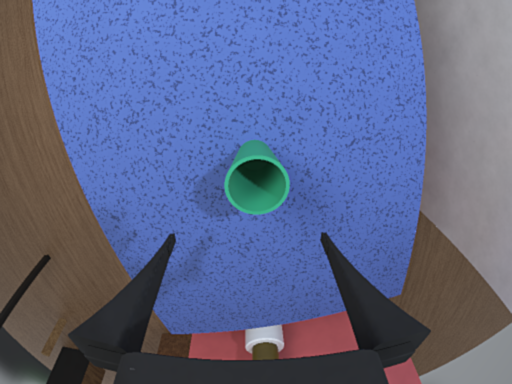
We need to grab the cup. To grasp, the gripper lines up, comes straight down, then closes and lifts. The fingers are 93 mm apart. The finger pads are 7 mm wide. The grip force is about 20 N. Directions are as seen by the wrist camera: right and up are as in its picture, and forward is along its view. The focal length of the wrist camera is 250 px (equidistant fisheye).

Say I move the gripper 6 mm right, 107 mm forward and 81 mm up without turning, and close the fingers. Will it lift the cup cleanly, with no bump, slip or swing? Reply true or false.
false

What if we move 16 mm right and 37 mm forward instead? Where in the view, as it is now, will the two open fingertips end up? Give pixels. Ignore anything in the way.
(209, 228) and (327, 227)

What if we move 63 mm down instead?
(182, 324) and (315, 322)
